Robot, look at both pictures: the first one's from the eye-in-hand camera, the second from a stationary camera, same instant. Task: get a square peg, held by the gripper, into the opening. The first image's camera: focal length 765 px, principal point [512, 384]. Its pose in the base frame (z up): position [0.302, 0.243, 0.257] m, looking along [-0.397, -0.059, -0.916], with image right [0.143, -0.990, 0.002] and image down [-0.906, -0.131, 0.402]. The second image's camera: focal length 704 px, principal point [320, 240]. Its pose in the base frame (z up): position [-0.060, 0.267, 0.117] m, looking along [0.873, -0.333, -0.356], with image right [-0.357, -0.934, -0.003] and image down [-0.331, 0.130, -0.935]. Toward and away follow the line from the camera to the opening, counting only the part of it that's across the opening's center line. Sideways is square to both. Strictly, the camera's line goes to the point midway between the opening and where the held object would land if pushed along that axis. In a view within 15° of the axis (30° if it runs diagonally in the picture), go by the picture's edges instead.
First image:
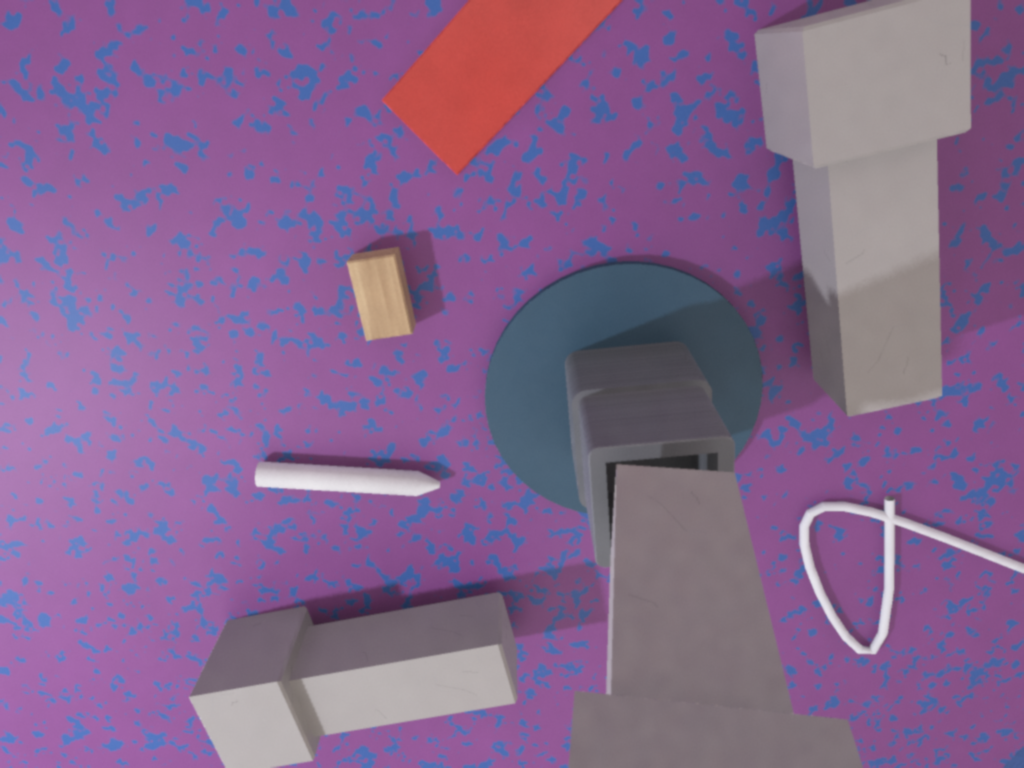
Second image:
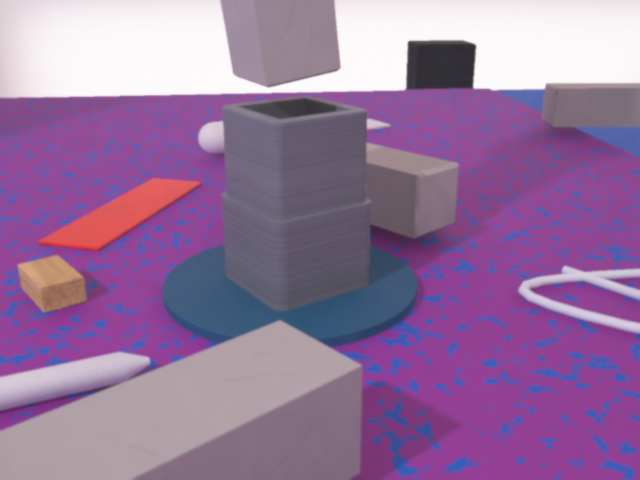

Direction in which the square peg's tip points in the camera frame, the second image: [0.12, 0.90, 0.43]
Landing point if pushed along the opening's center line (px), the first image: [662, 491]
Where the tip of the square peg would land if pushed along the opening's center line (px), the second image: [286, 106]
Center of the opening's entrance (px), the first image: [662, 505]
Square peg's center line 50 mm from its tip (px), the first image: [681, 648]
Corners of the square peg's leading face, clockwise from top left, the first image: [620, 466], [728, 473], [717, 560], [615, 552]
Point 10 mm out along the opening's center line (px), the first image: [669, 525]
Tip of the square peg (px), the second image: [286, 74]
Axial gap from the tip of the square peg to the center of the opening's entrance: 11.6 mm
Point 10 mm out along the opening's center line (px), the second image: [293, 80]

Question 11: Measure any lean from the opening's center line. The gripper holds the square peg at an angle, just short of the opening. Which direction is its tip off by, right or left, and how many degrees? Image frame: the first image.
Right, 8 degrees

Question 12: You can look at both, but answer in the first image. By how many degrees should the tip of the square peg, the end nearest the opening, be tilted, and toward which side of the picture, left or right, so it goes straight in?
8° to the left
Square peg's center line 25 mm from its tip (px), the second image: [276, 4]

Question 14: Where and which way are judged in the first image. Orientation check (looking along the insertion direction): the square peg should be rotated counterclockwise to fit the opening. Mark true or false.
True
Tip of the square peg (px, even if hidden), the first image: [669, 514]
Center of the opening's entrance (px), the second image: [293, 107]

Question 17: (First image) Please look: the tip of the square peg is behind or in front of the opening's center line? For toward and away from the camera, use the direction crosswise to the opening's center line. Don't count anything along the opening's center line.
In front

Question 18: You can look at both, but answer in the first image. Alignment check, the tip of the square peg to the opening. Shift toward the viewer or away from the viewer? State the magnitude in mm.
Away, 4.5 mm
